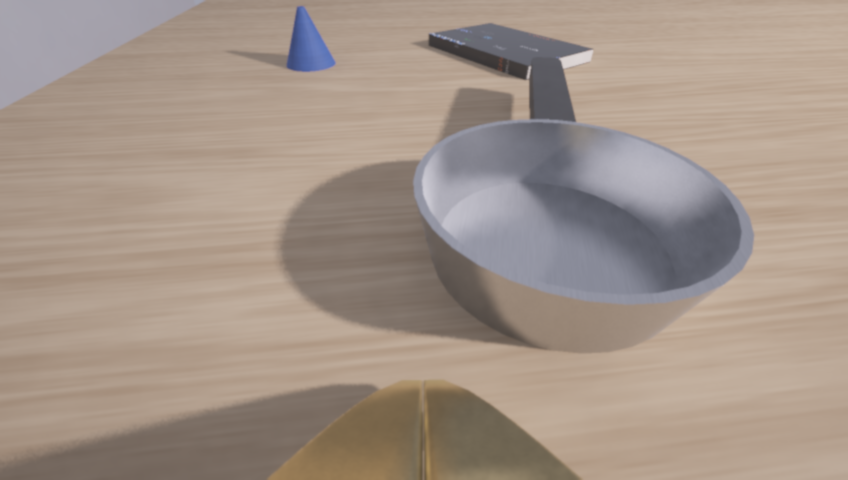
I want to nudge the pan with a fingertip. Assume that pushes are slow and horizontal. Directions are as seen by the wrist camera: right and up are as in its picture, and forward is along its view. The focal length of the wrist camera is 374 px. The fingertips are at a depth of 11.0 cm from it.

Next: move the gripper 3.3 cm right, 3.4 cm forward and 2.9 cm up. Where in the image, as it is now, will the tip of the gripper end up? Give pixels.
(510, 277)

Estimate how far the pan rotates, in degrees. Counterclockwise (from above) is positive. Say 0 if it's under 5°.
0
